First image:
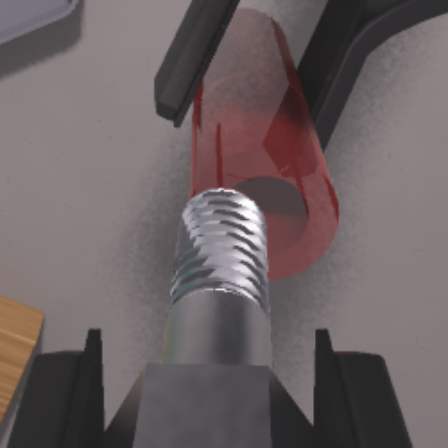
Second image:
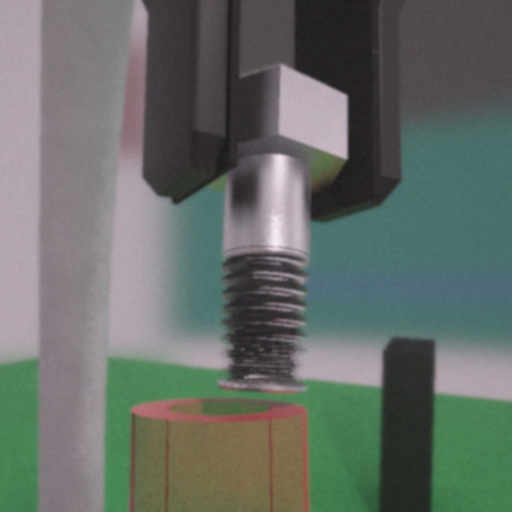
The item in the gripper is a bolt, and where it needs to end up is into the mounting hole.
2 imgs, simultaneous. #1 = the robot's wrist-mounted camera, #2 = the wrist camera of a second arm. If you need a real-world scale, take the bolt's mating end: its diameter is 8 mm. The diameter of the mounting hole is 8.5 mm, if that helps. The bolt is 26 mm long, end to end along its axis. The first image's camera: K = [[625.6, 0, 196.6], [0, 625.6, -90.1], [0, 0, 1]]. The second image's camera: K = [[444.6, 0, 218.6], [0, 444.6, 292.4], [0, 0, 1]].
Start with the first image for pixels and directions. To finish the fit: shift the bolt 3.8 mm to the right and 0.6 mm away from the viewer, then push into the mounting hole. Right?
No. Swing the bolt's tail end 4° to the right, pivoting on its tip. Then make that move, and push it straight in.
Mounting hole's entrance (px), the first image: [263, 216]
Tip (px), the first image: [222, 223]
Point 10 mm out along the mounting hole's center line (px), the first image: [275, 303]
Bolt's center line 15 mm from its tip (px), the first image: [215, 377]
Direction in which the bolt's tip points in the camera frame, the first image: [0.07, -0.22, 0.97]
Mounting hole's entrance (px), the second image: [219, 407]
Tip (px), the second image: [261, 389]
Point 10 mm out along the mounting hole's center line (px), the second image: [219, 286]
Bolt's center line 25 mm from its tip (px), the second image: [270, 120]
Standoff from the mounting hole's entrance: 1.3 mm
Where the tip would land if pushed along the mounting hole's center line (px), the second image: [261, 405]
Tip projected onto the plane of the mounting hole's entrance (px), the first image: [222, 213]
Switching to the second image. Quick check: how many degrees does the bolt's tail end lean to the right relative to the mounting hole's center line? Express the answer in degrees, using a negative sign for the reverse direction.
3
